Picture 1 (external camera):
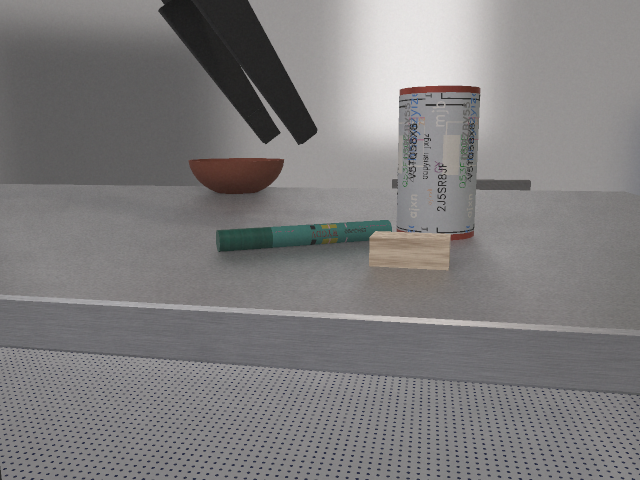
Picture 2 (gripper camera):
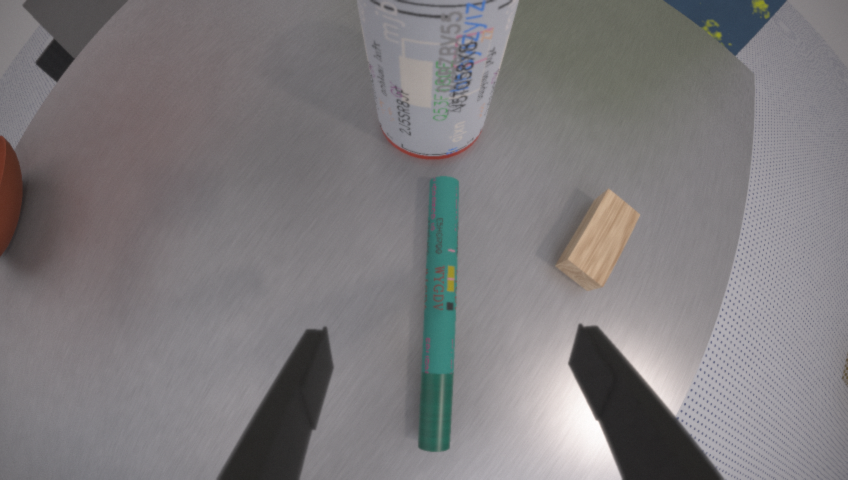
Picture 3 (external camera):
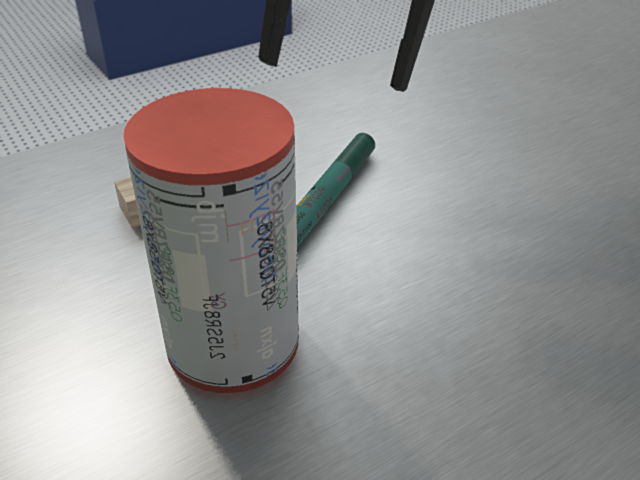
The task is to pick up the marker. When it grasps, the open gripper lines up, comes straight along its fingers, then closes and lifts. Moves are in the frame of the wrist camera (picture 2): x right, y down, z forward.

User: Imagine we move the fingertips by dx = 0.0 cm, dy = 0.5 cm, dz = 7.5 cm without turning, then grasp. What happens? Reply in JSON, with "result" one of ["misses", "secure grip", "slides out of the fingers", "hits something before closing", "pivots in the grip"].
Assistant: {"result": "secure grip"}

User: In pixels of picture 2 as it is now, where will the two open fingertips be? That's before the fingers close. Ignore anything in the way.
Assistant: (368, 313) and (514, 312)

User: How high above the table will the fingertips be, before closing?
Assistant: 0.9 cm

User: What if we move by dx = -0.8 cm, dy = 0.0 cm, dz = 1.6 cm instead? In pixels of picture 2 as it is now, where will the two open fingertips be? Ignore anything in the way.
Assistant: (320, 333) and (533, 333)

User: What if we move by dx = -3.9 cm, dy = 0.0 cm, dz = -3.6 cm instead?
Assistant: (148, 371) and (458, 403)

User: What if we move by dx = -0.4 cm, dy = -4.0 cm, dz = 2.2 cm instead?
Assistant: (334, 217) and (543, 218)

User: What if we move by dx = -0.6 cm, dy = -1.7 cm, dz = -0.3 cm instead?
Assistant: (306, 291) and (562, 291)

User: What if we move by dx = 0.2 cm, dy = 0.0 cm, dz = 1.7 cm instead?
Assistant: (347, 334) and (559, 331)

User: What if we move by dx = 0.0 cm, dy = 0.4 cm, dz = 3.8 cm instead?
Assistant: (354, 329) and (536, 327)

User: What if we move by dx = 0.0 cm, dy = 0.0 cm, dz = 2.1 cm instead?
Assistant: (345, 330) and (550, 328)
